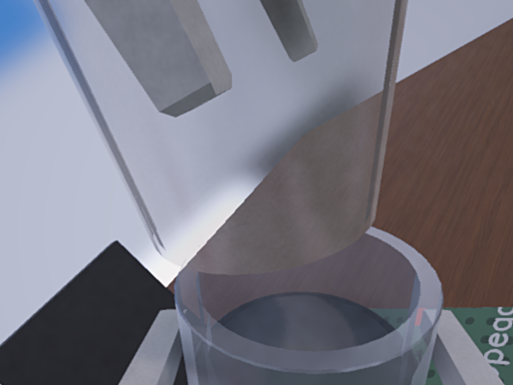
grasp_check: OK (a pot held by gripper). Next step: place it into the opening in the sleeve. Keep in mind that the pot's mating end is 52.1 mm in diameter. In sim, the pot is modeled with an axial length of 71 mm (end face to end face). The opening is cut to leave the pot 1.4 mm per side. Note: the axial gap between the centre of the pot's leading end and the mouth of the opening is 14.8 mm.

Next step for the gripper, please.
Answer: Tilt the pot's rear end 7° right, pivoting on its leading end. Move the pot 10.5 mm right and 2.1 mm towards the camera. Then guide it straight in.
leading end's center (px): (264, 214)
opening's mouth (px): (307, 271)
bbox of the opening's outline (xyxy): [196, 222, 420, 350]
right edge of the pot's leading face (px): (373, 202)
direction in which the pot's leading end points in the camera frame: [0.11, 0.89, 0.44]
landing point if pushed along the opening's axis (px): (265, 266)
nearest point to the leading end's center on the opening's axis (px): (308, 218)
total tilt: 7°
